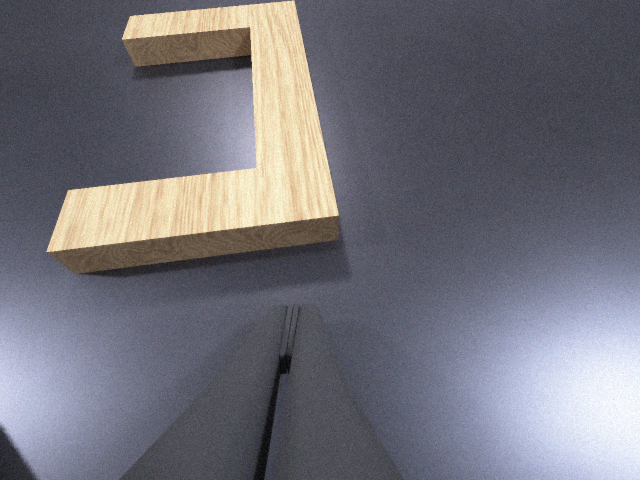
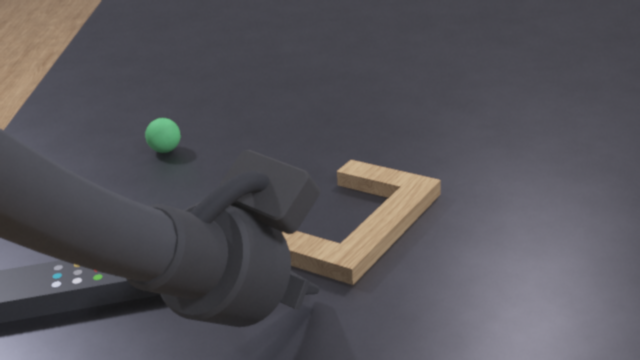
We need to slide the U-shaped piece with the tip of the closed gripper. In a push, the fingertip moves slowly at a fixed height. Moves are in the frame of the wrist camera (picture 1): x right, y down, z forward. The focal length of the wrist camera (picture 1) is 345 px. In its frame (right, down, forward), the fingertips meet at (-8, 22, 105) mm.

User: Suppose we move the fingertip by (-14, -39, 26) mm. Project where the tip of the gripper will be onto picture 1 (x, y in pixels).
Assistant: (261, 195)

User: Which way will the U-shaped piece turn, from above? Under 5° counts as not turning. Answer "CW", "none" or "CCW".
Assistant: none
